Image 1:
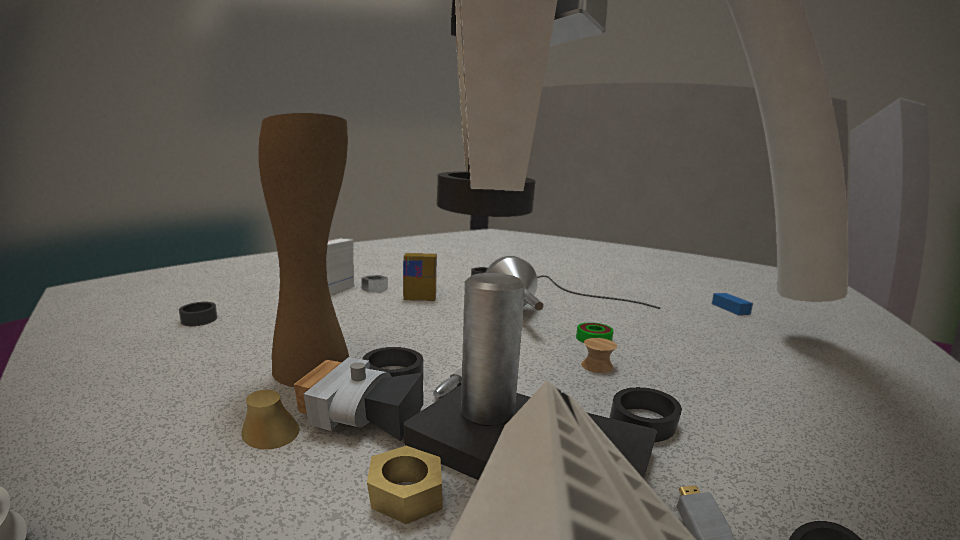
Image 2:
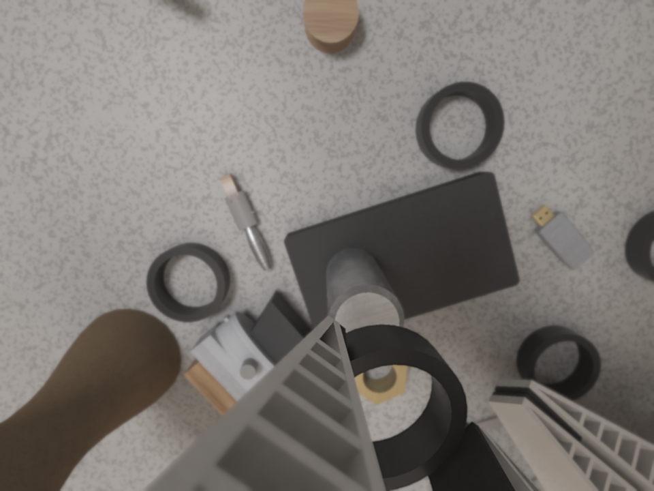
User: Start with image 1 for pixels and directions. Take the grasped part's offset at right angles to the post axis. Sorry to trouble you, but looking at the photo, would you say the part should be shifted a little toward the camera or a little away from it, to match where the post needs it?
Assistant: away
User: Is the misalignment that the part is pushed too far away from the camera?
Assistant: No
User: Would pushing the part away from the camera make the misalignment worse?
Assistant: No
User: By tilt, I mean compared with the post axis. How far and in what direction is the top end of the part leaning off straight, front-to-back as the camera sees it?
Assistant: 8° toward the camera
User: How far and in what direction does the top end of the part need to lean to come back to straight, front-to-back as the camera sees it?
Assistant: 8° away from the camera
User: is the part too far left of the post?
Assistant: yes
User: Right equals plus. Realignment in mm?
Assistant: 5.4 mm
